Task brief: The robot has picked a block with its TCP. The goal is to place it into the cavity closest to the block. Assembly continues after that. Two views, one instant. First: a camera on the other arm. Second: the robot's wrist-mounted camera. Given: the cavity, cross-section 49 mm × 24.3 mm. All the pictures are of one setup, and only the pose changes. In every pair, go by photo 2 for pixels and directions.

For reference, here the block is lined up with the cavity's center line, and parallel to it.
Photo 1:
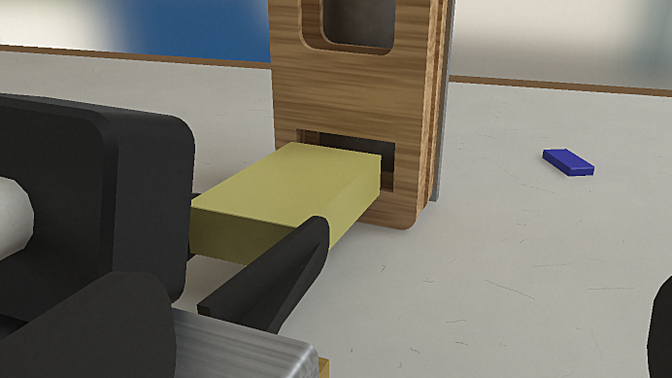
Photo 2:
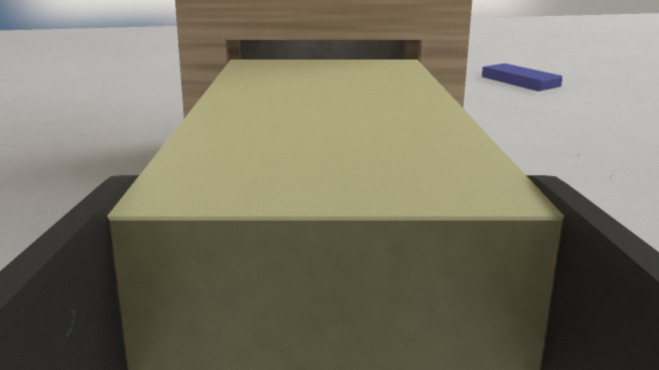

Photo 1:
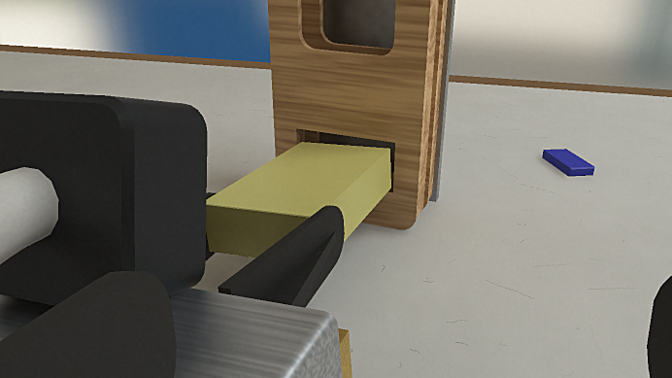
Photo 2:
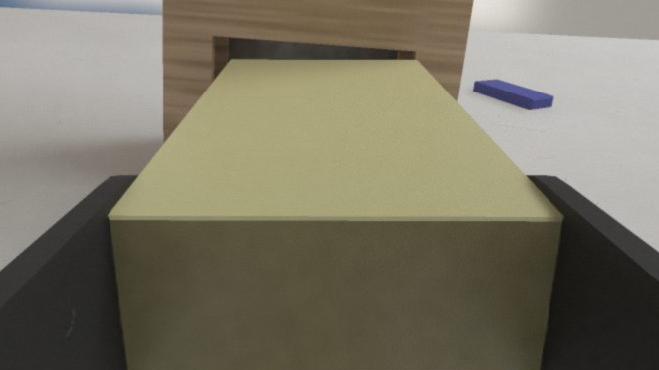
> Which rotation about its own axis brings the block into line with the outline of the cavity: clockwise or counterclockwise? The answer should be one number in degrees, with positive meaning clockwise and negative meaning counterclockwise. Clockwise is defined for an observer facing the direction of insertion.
4

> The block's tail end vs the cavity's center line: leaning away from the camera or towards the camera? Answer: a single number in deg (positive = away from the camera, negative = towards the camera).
0

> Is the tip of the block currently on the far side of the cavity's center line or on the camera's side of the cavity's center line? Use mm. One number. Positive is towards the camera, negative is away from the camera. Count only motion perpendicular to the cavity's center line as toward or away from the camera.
0.0

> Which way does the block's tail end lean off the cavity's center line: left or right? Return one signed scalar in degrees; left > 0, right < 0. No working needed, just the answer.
0
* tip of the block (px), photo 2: (323, 97)

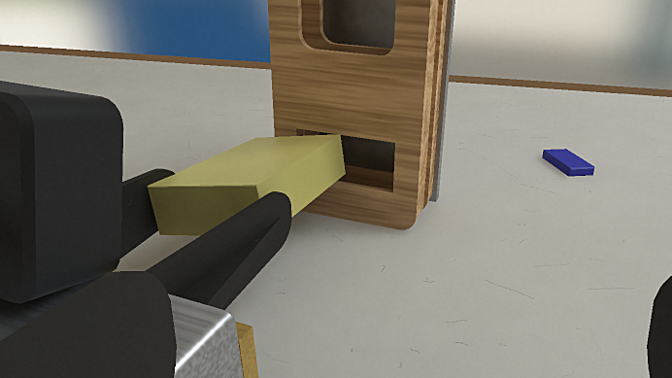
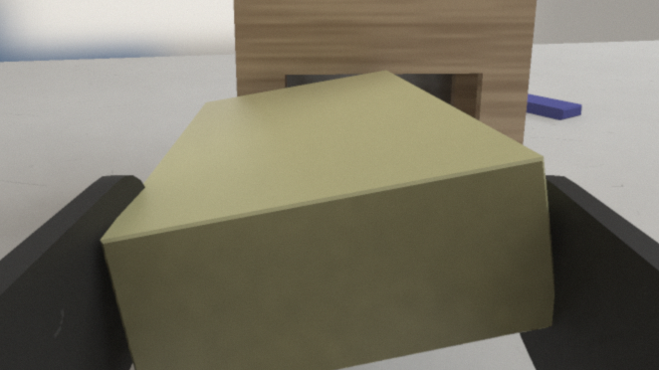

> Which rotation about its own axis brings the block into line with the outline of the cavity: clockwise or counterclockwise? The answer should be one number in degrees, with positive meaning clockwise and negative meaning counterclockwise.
9

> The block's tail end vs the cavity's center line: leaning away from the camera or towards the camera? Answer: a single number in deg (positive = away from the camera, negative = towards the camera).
-2

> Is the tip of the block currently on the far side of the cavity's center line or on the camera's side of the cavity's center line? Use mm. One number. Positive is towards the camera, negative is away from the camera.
7.5

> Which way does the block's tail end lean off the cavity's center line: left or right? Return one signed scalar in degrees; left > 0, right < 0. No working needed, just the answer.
-3
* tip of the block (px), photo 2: (303, 123)

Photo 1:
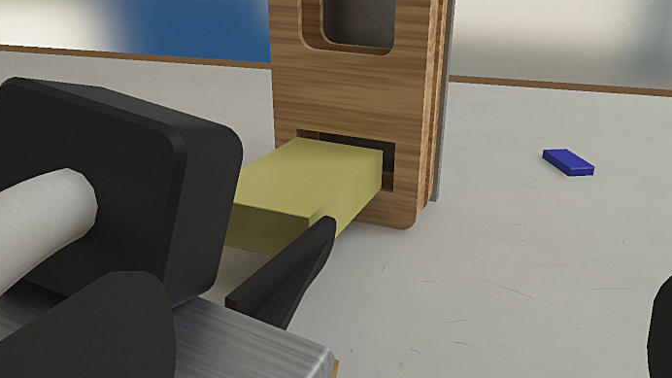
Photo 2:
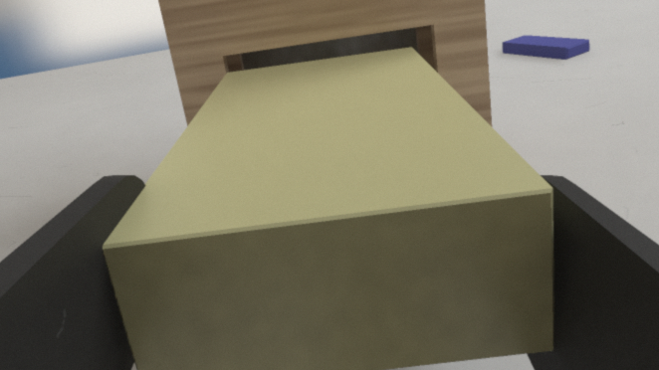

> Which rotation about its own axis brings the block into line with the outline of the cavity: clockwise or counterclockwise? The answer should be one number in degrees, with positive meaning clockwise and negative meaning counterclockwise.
-1

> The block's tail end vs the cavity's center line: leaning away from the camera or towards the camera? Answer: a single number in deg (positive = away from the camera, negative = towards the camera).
0

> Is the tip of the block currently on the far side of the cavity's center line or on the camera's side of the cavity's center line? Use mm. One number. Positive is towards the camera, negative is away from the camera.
-1.4

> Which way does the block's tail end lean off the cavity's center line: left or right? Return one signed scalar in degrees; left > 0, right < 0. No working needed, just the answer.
0
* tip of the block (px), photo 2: (324, 97)
